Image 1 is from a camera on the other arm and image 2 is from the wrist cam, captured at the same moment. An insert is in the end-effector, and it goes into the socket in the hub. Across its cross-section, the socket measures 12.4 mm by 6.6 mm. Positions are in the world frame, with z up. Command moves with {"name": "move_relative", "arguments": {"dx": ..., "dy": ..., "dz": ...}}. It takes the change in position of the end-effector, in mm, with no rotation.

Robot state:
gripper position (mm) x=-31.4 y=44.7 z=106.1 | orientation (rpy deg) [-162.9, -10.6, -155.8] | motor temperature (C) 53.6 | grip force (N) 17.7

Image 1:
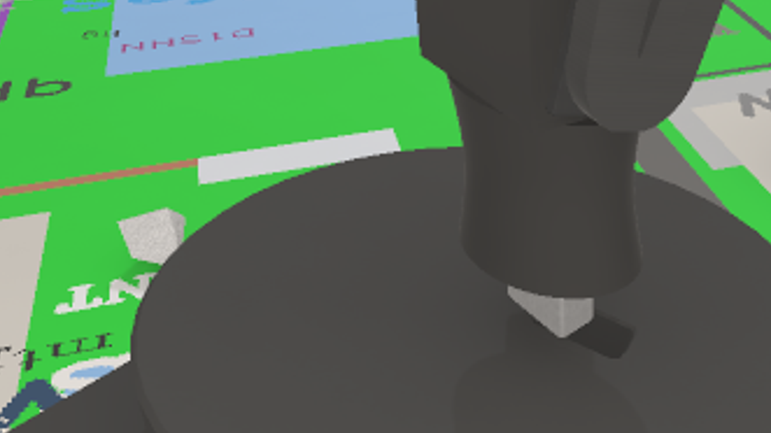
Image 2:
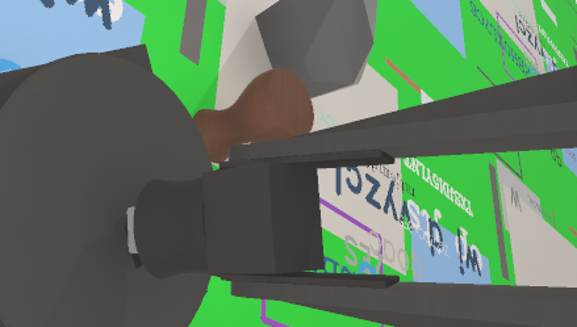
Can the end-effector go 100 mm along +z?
{"name": "move_relative", "arguments": {"dx": 0.0, "dy": 0.0, "dz": 100.0}}
